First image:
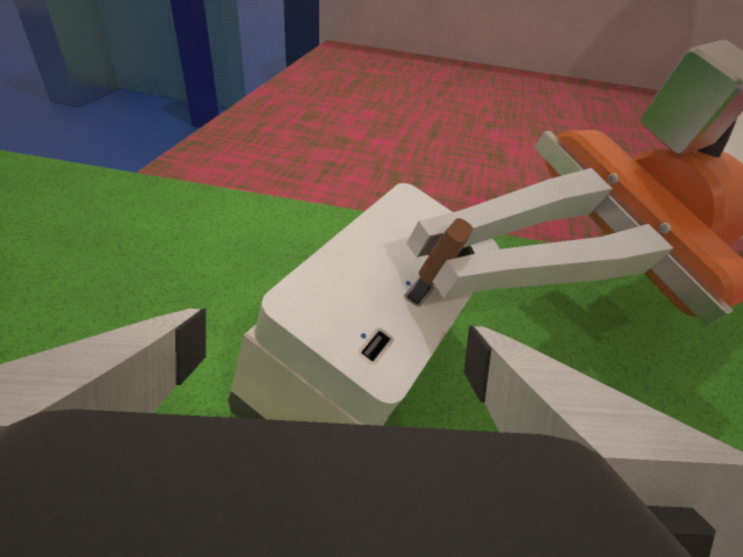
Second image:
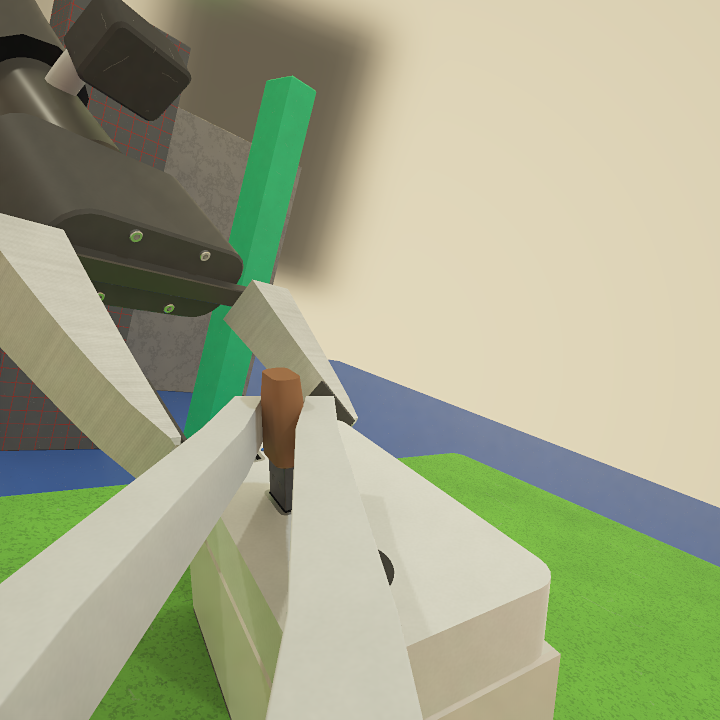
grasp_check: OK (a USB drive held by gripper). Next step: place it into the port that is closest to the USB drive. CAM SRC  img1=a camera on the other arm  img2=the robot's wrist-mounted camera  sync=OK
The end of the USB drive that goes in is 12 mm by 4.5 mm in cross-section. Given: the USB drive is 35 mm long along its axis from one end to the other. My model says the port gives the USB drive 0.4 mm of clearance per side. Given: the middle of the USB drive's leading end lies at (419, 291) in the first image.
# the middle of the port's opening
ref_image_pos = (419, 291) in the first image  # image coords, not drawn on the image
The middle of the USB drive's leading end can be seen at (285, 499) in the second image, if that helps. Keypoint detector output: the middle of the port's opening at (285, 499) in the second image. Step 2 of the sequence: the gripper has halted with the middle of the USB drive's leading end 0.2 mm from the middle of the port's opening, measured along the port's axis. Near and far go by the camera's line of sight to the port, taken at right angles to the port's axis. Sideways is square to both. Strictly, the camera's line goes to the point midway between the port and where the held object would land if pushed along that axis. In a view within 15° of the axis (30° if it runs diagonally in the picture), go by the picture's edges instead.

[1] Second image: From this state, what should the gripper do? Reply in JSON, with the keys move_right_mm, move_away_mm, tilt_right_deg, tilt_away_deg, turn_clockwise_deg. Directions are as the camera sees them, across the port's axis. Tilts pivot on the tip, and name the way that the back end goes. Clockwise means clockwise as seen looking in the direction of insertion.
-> {"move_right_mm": 0.0, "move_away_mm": 0.0, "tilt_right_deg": 0, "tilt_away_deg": 0, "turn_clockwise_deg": 0}

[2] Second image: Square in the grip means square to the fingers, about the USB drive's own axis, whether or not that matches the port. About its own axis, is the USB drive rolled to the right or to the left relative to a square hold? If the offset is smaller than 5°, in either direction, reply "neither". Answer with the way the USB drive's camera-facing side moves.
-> Right
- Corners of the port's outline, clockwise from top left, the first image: (421, 279), (431, 286), (417, 304), (406, 296)
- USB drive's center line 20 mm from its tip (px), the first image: (441, 258)
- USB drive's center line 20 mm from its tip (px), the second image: (282, 428)
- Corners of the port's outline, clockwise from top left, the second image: (268, 491), (286, 487), (303, 508), (284, 513)
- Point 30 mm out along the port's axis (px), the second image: (282, 392)
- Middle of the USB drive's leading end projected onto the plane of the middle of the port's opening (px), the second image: (285, 499)
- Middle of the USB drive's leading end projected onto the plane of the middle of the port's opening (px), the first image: (419, 291)
